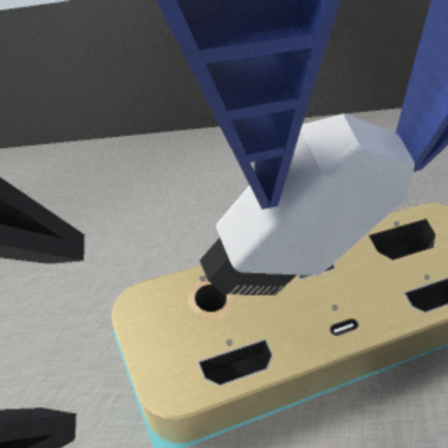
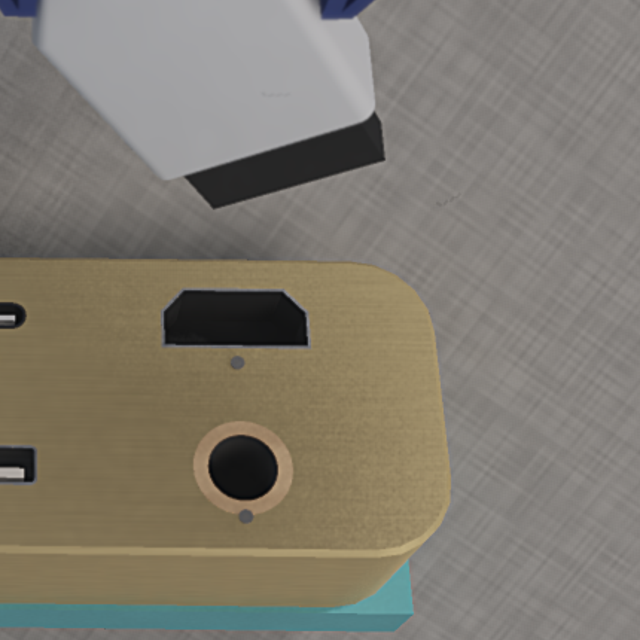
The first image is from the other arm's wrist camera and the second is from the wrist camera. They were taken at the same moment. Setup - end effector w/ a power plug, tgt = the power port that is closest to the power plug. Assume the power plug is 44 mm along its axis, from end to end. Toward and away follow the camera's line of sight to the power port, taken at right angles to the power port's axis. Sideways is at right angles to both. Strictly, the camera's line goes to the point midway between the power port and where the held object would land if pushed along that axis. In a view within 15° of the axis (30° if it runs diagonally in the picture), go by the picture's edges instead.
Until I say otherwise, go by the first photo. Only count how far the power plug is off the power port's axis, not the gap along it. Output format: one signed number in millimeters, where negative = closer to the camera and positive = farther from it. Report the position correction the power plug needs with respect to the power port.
-1.5

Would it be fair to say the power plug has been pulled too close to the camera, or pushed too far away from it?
pushed

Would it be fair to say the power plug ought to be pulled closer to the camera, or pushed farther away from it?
pulled

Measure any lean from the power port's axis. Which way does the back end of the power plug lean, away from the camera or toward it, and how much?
Away from the camera, 13.7 degrees.

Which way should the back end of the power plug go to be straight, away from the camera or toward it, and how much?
Toward the camera, 13.7 degrees.

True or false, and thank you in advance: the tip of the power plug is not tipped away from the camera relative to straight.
True

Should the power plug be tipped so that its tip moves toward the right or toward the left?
Its tip should move toward the right.

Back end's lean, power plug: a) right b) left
a
